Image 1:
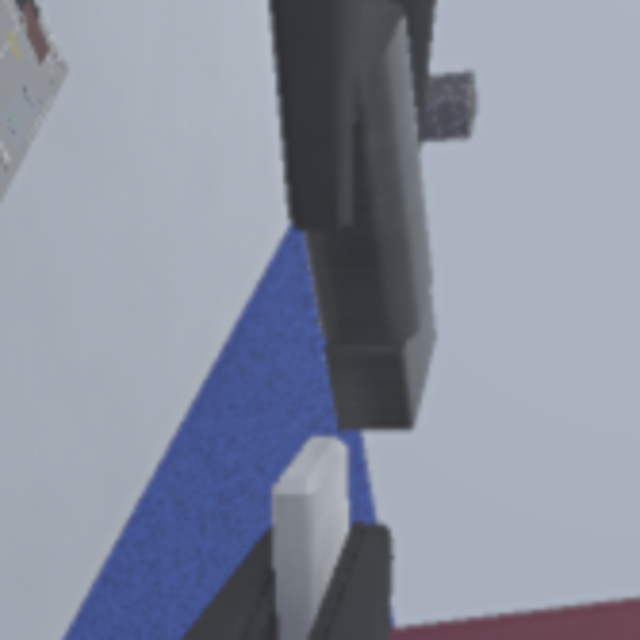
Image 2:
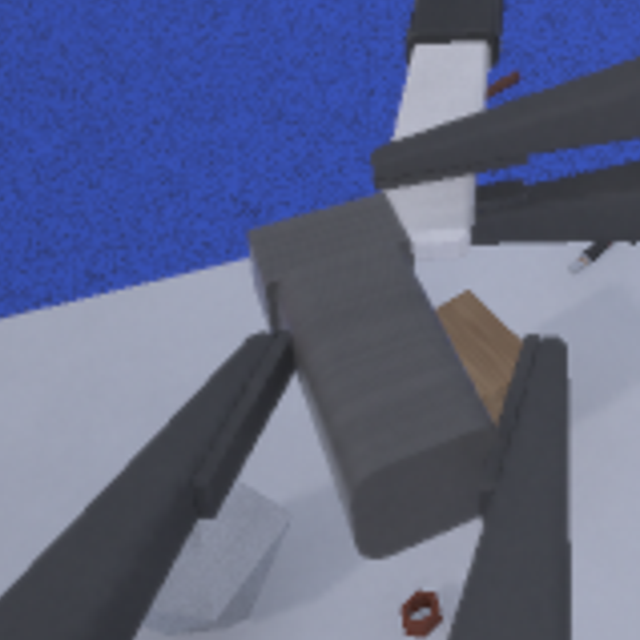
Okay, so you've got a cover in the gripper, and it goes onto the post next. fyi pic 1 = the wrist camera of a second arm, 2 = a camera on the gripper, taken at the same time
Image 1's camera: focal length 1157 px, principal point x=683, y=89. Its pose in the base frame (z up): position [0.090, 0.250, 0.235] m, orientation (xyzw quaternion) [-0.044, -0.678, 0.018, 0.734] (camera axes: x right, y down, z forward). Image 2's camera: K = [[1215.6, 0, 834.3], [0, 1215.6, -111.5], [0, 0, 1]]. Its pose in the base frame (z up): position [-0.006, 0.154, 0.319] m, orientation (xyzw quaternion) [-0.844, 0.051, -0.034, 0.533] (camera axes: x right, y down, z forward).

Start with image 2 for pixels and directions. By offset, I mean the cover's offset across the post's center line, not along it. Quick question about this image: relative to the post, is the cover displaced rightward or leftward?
It's displaced leftward.

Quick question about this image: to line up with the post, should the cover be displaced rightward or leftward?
It should be displaced rightward.

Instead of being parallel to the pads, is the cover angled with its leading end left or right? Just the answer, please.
Left

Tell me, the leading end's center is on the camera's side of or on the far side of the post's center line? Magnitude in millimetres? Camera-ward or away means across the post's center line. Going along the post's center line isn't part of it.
Camera's side, 3.7 mm

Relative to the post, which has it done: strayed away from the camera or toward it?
toward

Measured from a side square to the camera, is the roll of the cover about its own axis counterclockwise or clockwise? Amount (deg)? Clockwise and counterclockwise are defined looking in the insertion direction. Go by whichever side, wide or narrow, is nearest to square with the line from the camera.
Clockwise, 12°

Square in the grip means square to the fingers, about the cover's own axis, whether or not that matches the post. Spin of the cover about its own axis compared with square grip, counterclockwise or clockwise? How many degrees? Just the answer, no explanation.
0°

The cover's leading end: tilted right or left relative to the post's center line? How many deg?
Left, 21°
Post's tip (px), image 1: x=310, y=456
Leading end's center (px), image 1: x=389, y=382
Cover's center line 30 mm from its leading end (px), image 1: x=362, y=186
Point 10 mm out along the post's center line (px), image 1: x=306, y=376
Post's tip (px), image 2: x=419, y=251
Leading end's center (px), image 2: x=321, y=238
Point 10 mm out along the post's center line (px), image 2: x=411, y=297
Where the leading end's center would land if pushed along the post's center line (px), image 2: x=327, y=218
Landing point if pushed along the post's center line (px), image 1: x=390, y=416

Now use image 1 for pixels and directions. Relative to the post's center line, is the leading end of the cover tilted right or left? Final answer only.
Right

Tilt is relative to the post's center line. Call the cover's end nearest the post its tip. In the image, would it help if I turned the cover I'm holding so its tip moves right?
No
